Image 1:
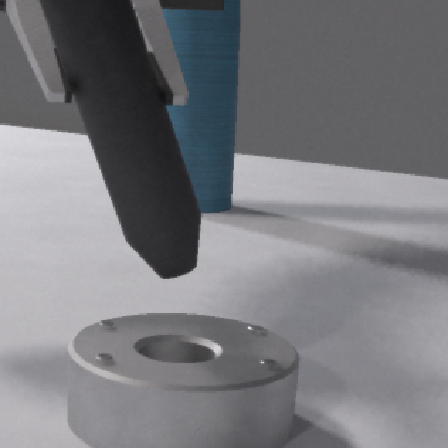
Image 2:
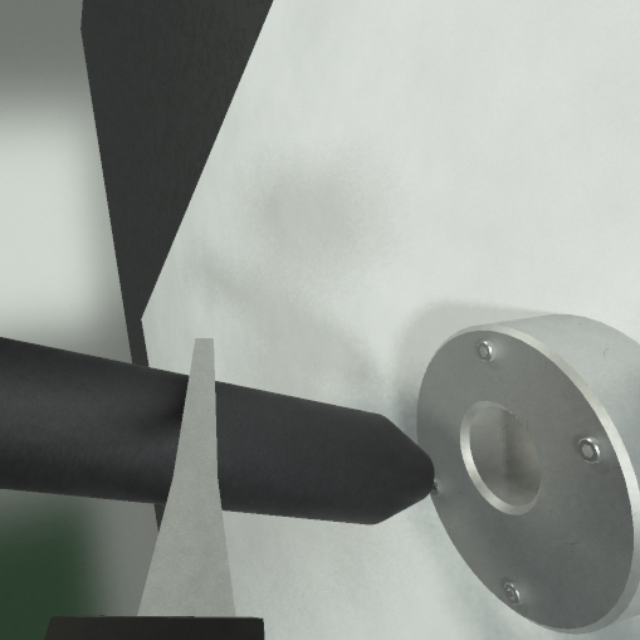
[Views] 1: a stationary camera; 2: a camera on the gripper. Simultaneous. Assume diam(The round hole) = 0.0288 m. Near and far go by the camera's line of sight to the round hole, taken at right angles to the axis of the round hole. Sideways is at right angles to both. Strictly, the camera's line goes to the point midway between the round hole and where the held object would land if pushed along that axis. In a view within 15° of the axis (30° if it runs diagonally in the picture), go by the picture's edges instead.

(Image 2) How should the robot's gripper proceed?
Tilt the grasped peg's rear end 15° down in the image and 16° away from the camera, pivoting on its leading end. Move the grasped peg 1.2 mm away from the camera. Then guide it straight in.
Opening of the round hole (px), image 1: x=177, y=348
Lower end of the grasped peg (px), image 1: x=178, y=270
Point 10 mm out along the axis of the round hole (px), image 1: x=179, y=322
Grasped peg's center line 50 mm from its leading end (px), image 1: x=133, y=138
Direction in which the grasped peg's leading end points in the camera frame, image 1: [0.32, 0.88, 0.34]
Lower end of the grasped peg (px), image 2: x=415, y=474
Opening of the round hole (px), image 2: x=497, y=456
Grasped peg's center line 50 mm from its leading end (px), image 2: x=265, y=451
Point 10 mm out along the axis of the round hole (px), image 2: x=469, y=463
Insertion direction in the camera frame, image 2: [0.94, -0.08, 0.33]
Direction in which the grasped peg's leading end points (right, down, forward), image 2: [0.86, 0.26, 0.45]
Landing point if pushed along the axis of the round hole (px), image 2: x=499, y=454
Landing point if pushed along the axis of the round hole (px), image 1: x=174, y=347
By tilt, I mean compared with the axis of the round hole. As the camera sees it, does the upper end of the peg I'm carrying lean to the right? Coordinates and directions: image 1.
No
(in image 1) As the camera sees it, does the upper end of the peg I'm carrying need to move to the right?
Yes
